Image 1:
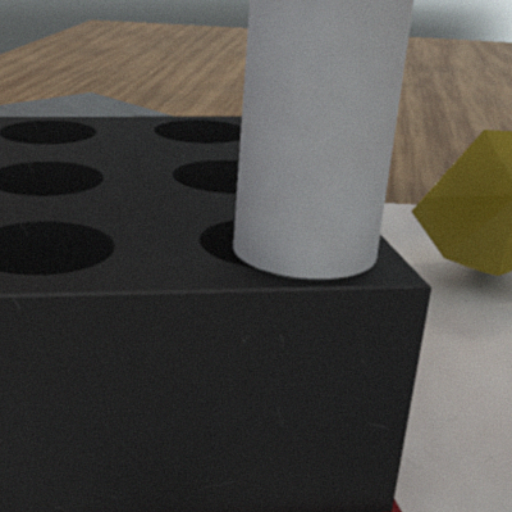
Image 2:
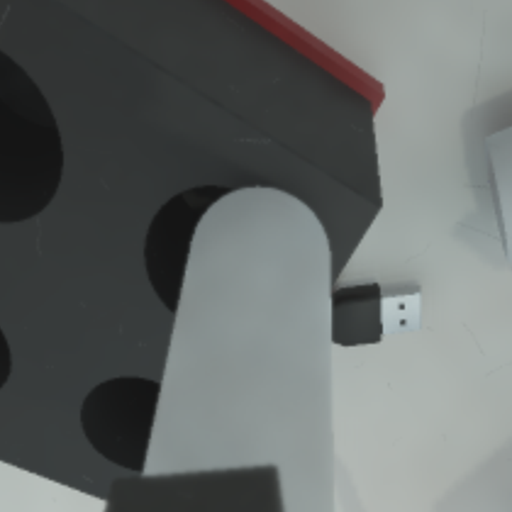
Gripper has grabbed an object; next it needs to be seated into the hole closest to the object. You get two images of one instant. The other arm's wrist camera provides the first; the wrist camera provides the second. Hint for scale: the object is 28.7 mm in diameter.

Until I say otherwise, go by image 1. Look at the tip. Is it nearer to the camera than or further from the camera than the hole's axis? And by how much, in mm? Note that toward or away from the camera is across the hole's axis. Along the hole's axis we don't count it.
Nearer, 6 mm
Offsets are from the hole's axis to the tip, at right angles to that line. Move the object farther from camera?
Yes
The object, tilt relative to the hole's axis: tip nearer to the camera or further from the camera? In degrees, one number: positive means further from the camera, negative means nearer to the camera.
0
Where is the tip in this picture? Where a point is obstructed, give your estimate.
(303, 254)
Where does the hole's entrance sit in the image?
(270, 242)
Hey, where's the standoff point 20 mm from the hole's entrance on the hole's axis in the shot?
(278, 149)
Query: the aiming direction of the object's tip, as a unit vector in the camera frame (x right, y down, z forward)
[-0.02, 0.90, 0.43]
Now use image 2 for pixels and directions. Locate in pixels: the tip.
(260, 260)
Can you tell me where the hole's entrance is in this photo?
(216, 264)
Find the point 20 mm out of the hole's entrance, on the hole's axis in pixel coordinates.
(207, 317)
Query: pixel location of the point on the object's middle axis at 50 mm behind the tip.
(246, 414)
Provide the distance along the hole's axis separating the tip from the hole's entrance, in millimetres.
0 mm
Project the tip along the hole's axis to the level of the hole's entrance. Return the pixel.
(260, 260)
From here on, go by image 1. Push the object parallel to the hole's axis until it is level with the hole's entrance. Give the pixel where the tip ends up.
(303, 255)
